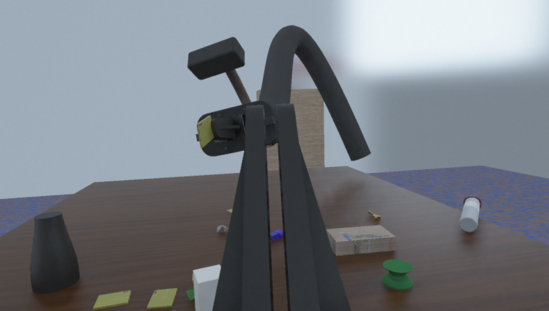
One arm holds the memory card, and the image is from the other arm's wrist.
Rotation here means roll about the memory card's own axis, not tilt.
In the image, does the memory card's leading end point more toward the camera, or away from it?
toward
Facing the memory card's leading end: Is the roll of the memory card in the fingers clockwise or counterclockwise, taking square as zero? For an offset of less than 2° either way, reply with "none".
clockwise
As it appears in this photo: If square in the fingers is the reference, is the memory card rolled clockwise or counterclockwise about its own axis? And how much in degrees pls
clockwise, 12°
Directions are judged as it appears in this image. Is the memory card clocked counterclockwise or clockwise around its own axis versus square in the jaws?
clockwise
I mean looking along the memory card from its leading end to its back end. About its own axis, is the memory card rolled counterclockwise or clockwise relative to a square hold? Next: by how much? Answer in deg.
clockwise, 12°
